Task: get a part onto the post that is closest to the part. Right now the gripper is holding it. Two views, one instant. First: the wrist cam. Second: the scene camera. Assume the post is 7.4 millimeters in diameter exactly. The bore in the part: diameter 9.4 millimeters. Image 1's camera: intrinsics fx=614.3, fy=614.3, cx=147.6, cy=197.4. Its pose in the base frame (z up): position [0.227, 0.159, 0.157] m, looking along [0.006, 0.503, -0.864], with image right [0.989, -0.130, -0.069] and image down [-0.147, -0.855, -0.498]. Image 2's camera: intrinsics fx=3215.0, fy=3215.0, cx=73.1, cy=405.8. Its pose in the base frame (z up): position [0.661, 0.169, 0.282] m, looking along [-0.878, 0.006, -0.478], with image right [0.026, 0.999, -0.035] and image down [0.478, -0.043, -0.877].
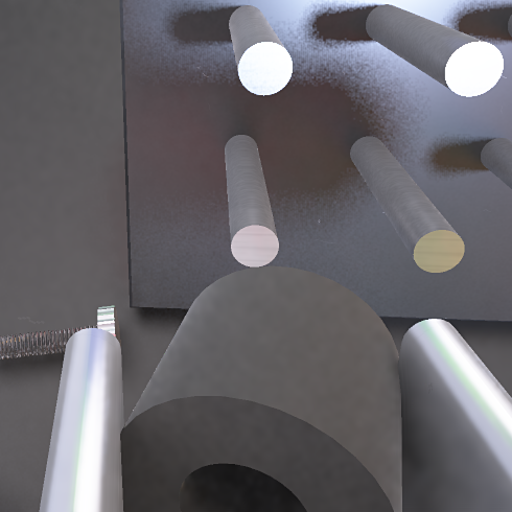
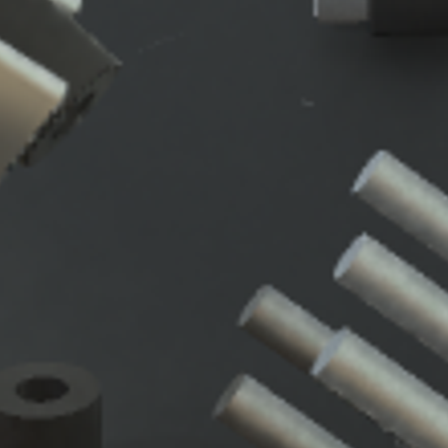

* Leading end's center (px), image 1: [284, 360]
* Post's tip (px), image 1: [254, 246]
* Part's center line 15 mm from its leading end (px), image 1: [252, 481]
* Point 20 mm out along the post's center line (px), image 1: [265, 320]
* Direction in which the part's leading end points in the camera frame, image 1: [0.35, -0.37, 0.86]
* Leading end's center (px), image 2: [73, 116]
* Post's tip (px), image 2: [253, 305]
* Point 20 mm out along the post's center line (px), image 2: [142, 226]
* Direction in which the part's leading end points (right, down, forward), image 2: [0.73, 0.68, -0.07]
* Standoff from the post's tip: 37.9 mm
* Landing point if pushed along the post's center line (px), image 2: [284, 268]
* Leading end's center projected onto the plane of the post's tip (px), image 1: [256, 201]
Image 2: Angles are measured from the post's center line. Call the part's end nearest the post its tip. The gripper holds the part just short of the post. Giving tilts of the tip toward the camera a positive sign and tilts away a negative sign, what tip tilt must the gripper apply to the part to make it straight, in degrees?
-14°
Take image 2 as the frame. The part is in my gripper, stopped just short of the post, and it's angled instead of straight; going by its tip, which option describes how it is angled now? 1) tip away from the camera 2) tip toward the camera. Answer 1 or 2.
2
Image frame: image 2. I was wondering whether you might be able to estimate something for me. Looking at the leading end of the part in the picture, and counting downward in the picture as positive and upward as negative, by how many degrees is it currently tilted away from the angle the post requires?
+7°
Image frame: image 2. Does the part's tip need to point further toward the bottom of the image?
No
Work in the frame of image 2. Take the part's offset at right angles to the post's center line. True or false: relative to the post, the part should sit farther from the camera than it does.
True
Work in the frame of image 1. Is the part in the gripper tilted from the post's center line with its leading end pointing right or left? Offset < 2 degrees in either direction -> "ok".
Right
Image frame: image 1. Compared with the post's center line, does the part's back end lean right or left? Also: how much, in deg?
Left, 15 degrees
